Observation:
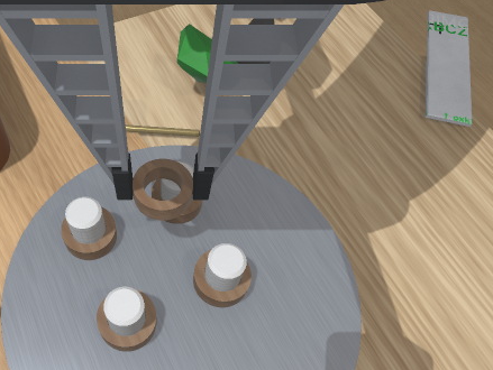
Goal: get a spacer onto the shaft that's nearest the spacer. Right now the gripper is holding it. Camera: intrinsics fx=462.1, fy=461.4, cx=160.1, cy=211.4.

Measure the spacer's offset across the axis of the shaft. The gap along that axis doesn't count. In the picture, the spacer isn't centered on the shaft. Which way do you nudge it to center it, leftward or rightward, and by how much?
Rightward, 7.1 mm
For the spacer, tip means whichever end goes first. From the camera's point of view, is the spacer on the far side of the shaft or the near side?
The near side
